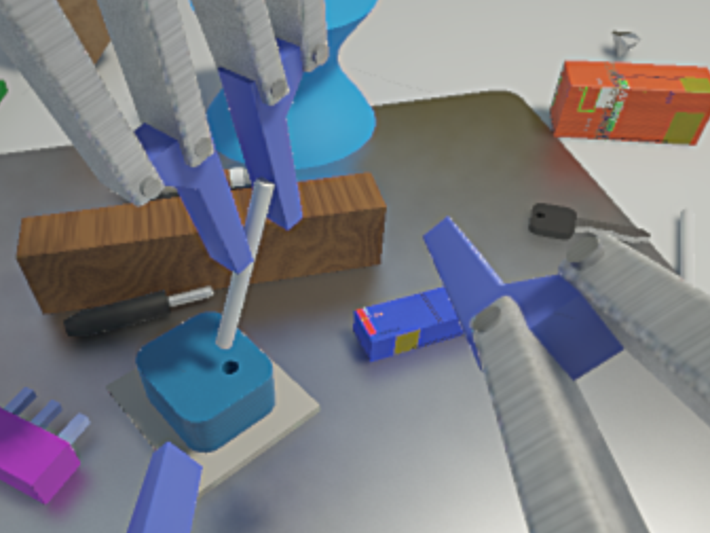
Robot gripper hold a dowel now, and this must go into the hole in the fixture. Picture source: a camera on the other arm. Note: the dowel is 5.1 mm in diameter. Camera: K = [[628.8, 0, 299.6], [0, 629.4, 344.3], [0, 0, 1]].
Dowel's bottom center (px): (223, 344)
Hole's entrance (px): (230, 366)
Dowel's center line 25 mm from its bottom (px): (240, 277)
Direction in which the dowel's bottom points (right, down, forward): [-0.27, 0.78, 0.57]
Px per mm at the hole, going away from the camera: 2.4
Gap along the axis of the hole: 1.0 cm
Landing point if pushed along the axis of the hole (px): (227, 364)
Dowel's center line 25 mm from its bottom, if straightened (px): (213, 287)

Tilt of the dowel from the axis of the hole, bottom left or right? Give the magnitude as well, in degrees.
19° left

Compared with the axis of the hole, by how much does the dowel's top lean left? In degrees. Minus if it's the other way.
-19

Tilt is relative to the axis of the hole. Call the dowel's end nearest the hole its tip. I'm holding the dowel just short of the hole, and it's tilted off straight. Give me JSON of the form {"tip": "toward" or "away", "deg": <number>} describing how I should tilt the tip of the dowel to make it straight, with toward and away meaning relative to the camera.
{"tip": "away", "deg": 10}

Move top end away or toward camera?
toward
